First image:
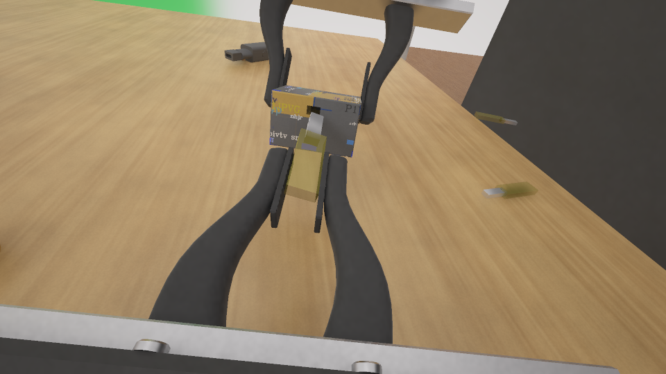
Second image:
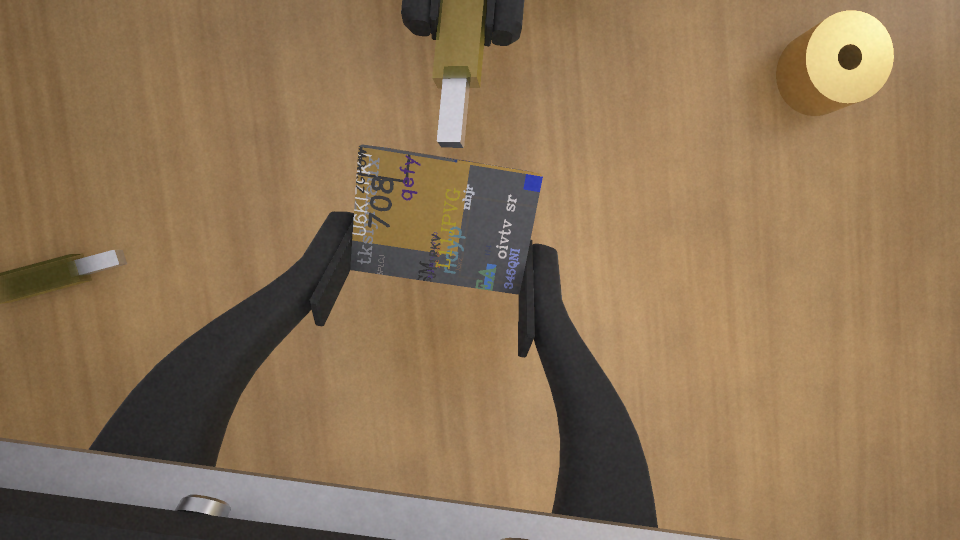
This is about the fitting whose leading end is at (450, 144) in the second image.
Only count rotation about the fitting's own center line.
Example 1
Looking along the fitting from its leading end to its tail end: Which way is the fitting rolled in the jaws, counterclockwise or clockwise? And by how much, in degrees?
14° counterclockwise
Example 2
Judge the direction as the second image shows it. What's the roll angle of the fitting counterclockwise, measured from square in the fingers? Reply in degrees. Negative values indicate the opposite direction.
14
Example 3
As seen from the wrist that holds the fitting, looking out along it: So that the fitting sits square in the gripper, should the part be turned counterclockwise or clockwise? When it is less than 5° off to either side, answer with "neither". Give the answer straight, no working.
Counterclockwise
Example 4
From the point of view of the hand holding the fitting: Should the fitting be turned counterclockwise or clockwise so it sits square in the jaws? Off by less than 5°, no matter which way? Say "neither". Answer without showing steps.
Counterclockwise
